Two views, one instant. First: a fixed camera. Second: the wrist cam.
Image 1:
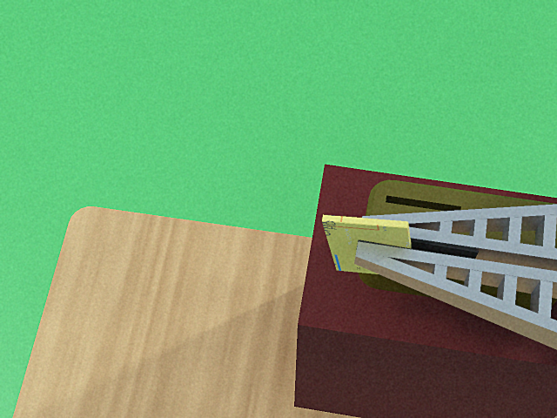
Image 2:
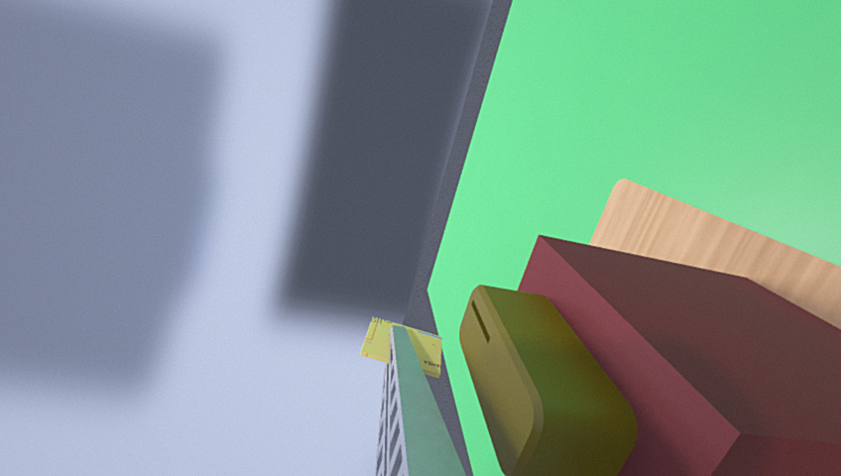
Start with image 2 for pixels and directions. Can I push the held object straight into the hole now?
No. Swing the held object's rear end 8° toward the bottom of the picture and 8° to the near side, pivoting on its leading end. Move the held object 15.6 mm toward the top of the picture and 26.6 mm to the near side. Then guide it straight in.
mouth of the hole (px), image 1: [423, 204]
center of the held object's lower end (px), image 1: [375, 271]
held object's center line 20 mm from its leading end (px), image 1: [368, 241]
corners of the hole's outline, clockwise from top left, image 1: [386, 195], [461, 206], [460, 213], [385, 202]
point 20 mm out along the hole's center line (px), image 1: [432, 175]
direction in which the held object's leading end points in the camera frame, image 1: [0.19, 0.49, 0.85]
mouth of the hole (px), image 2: [479, 319]
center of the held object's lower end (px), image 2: [440, 356]
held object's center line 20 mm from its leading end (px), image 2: [394, 342]
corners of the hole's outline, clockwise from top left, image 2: [473, 298], [490, 337], [487, 344], [471, 304]
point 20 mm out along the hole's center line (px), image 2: [427, 311]
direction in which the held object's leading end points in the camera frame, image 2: [0.96, 0.29, 0.04]
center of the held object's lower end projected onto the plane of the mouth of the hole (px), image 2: [452, 357]
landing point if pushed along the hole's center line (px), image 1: [373, 277]

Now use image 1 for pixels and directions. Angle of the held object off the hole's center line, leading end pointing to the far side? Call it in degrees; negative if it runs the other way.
-1
